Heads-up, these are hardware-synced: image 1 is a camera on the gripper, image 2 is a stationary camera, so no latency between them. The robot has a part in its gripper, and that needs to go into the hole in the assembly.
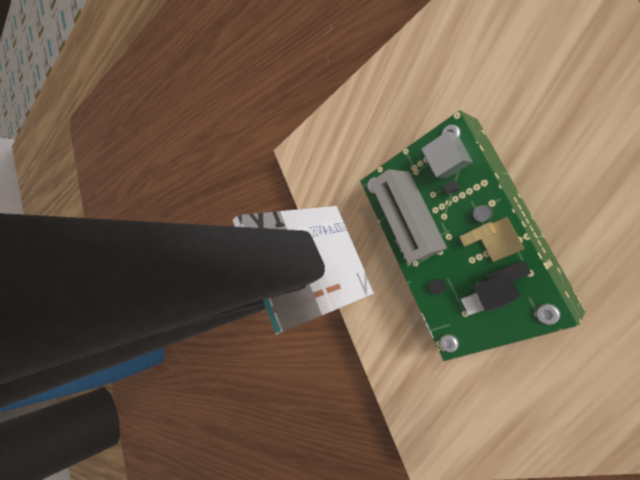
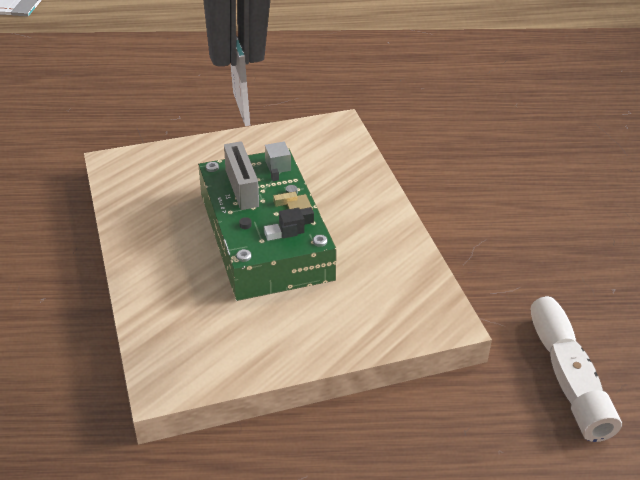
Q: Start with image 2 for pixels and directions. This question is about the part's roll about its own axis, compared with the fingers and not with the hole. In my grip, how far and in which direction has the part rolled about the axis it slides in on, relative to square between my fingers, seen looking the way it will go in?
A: 4° clockwise

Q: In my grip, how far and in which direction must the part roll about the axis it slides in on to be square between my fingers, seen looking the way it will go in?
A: 4° counterclockwise

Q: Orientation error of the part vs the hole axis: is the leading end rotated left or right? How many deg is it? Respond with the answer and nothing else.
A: Right, 1°

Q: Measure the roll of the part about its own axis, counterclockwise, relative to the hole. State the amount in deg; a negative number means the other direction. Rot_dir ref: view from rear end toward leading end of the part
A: -2

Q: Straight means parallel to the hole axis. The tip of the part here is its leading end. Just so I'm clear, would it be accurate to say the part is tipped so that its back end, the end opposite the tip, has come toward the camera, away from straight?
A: Yes

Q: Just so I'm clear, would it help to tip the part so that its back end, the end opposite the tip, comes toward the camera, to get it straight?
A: No

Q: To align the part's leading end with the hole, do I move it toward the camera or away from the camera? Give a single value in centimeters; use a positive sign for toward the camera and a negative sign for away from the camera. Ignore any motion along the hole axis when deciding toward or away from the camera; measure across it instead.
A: -0.86

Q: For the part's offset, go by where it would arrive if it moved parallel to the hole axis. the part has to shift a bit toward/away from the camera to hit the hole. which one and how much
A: away, 8.6 mm

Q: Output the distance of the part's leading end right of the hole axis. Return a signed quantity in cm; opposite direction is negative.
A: 0.18

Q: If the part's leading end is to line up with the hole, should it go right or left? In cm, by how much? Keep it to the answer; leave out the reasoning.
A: Left, 0.18 cm
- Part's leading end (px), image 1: (352, 250)
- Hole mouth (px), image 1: (398, 215)
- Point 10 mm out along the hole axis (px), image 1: (383, 216)
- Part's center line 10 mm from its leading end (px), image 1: (327, 256)
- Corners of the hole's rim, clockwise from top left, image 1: (380, 185), (386, 180), (418, 248), (411, 251)
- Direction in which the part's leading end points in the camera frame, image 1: [0.65, -0.13, 0.74]
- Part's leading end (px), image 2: (241, 108)
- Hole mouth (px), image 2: (240, 162)
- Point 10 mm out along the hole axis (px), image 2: (239, 143)
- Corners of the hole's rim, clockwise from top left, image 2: (231, 146), (237, 145), (250, 178), (244, 179)
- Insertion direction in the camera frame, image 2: [-0.01, 0.75, 0.66]
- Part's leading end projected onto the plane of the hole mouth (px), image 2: (245, 174)
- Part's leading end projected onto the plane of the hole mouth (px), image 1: (410, 239)
